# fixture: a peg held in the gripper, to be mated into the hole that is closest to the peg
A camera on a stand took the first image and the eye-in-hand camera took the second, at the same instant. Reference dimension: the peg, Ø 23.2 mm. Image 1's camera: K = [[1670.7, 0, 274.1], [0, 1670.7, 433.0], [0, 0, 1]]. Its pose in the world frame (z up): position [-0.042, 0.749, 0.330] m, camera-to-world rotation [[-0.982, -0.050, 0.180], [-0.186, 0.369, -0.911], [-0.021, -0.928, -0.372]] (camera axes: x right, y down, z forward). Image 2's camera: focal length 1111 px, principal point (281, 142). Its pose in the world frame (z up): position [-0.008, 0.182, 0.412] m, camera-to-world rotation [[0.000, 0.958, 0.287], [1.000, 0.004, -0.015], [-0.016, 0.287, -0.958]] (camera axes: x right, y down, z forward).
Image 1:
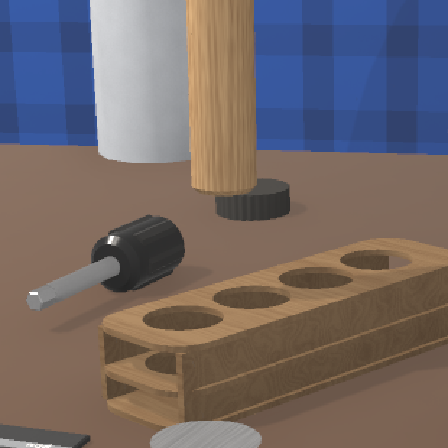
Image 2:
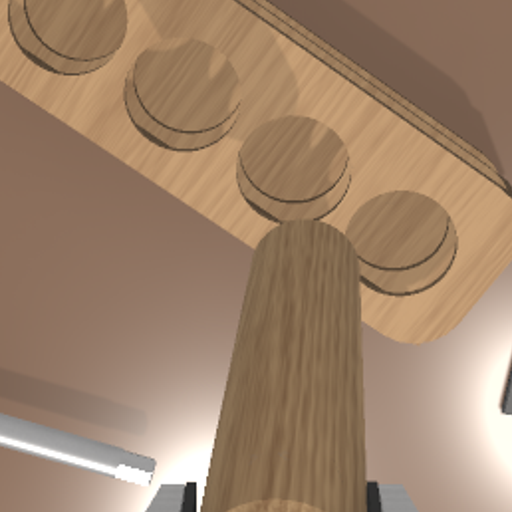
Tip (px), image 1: (224, 190)
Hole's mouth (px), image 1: (252, 297)
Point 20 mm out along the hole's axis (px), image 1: (250, 243)
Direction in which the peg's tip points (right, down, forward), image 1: [0.01, 0.94, 0.34]
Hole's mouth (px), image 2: (293, 171)
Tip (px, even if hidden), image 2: (305, 266)
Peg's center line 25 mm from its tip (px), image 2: (301, 316)
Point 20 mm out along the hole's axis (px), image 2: (293, 198)
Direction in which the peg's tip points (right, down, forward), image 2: [0.05, -0.28, 0.96]
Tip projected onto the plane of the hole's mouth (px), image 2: (304, 203)
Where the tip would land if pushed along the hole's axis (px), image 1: (227, 298)
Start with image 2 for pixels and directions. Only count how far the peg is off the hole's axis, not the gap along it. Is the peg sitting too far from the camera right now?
Yes
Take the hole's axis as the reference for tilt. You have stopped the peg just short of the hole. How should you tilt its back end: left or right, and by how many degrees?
Right, 2°
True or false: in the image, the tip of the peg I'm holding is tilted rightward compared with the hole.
True
